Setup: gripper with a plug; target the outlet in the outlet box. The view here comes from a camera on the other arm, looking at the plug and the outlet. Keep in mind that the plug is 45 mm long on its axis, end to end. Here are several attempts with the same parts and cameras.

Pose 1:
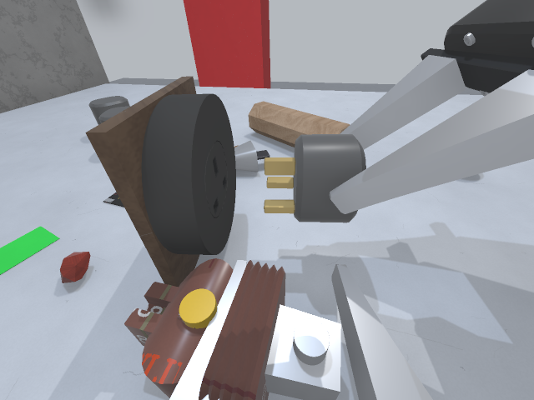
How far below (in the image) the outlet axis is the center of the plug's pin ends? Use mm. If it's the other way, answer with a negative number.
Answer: -0.2

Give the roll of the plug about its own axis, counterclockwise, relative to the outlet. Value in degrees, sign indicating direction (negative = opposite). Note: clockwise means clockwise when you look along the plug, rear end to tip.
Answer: 0

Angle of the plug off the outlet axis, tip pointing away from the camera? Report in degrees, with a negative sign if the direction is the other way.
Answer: 0

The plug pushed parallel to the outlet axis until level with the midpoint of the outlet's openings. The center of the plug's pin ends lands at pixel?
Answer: [217, 178]

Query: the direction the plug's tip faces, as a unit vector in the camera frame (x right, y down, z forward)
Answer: [-1.00, -0.01, 0.07]

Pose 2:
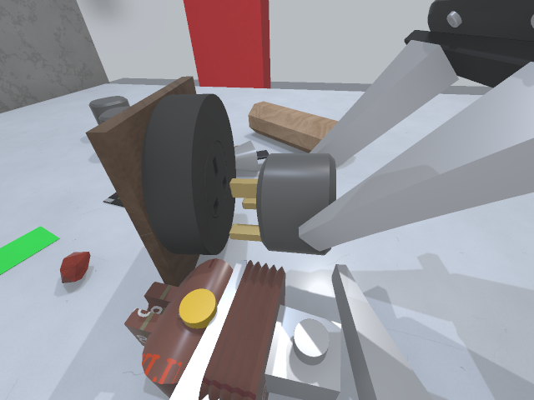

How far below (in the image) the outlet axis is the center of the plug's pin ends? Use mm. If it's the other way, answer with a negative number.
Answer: +10.9

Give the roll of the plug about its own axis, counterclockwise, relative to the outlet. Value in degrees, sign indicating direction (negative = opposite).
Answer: 0

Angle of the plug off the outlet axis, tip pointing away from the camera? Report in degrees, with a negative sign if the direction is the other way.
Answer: +8

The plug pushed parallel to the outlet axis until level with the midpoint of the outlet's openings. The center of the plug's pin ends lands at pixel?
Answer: [210, 200]

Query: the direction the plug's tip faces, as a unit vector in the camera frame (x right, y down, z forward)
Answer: [-0.98, -0.04, 0.20]

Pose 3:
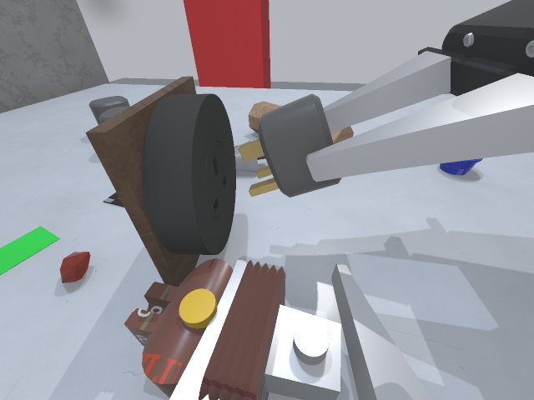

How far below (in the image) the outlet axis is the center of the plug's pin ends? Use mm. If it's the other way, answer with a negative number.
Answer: -6.6

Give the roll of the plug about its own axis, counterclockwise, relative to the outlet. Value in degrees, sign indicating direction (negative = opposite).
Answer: -9

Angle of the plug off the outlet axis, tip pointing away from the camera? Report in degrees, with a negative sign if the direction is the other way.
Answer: +12

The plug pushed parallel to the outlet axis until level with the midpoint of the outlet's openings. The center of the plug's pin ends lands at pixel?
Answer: [219, 166]

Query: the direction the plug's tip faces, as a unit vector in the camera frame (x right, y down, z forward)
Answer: [-0.92, 0.27, 0.30]

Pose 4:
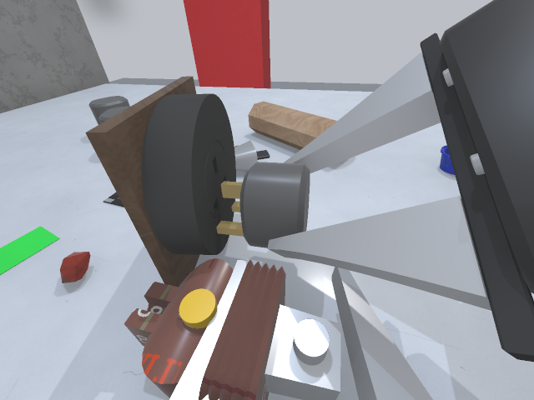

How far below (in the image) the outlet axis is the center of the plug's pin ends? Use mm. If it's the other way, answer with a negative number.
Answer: +12.1

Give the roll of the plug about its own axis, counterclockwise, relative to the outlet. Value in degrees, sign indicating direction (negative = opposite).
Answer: -9

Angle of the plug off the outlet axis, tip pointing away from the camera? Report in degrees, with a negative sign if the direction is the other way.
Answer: +9

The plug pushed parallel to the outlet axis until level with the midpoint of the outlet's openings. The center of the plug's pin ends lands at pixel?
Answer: [220, 201]

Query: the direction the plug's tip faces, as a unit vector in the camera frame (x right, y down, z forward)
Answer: [-0.97, -0.08, 0.22]

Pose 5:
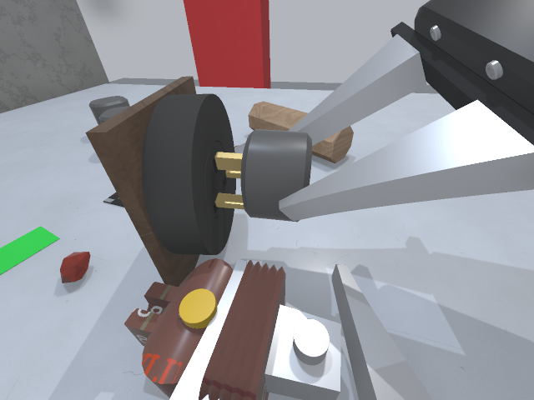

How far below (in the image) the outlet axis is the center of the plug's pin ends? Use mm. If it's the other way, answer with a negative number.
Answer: -3.8

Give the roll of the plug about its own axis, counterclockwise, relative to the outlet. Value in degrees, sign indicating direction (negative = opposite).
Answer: +12

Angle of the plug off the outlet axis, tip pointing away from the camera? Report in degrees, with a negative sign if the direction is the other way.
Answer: +2

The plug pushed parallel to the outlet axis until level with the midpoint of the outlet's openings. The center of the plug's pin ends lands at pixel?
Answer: [216, 171]

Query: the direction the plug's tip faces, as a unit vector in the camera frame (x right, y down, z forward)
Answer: [-0.99, -0.09, 0.09]

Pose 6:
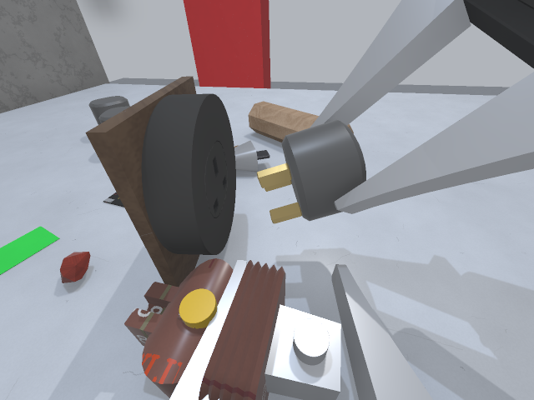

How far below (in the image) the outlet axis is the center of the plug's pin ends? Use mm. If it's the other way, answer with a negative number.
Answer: +5.5

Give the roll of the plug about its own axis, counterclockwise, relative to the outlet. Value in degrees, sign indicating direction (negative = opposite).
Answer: +15

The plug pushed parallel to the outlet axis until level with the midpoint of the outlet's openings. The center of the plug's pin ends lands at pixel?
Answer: [215, 189]

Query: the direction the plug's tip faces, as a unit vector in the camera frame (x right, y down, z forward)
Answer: [-0.96, 0.28, 0.08]

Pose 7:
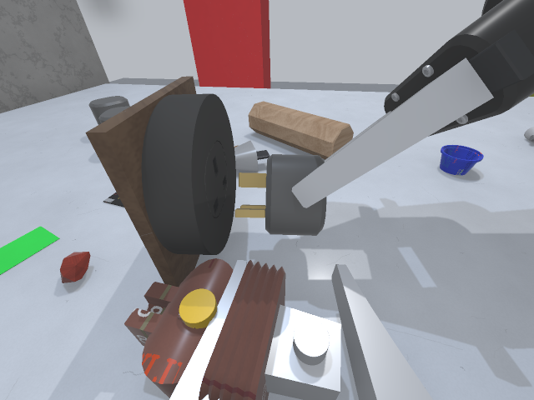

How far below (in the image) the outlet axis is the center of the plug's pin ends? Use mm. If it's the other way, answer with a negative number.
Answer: +7.7

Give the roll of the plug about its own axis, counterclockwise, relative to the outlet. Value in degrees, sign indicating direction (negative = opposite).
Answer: -34

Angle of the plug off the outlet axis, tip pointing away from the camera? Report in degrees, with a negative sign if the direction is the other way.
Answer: -3

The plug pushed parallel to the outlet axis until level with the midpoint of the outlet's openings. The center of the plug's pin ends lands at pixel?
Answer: [221, 193]

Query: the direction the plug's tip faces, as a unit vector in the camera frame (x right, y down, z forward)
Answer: [-1.00, -0.03, 0.02]

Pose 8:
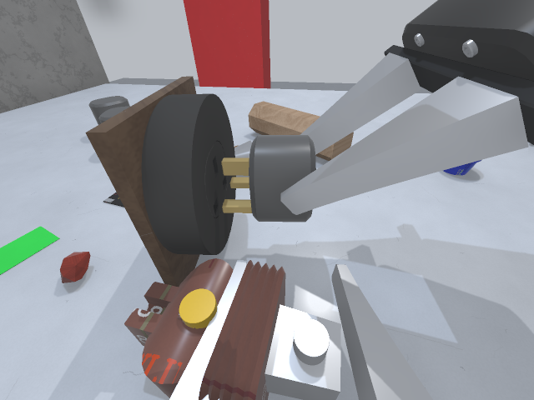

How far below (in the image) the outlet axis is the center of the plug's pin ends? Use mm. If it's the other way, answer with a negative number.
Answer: 0.0

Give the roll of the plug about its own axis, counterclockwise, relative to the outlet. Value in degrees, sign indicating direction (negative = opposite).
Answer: 0

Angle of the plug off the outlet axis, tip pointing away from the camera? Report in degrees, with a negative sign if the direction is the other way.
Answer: 0

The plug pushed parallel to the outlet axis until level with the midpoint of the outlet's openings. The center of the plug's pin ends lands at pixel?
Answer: [218, 179]

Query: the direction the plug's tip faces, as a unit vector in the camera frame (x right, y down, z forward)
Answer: [-1.00, -0.01, 0.07]
